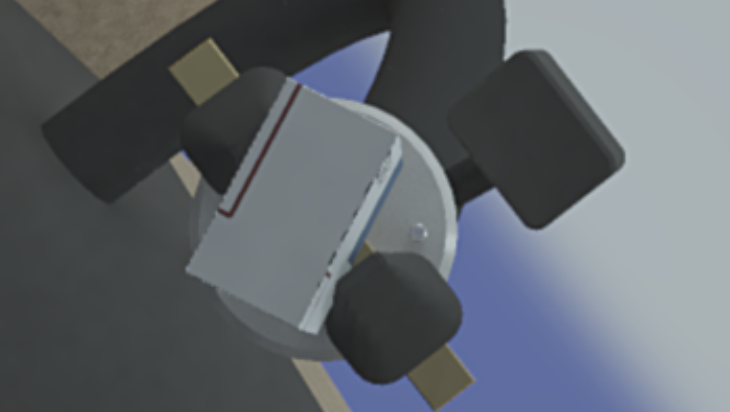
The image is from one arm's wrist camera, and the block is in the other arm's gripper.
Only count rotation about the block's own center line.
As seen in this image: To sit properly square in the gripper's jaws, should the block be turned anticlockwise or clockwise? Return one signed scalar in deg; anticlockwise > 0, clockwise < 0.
-25
